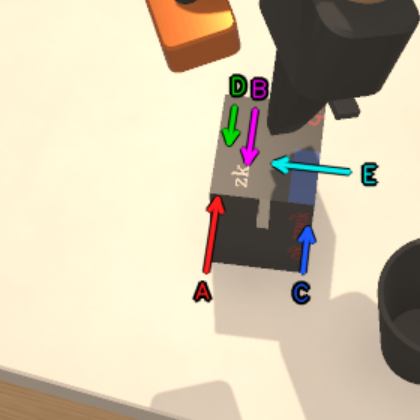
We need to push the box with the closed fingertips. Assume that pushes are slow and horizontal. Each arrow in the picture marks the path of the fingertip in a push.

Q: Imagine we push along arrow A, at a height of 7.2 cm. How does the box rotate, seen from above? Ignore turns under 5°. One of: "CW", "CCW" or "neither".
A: CW
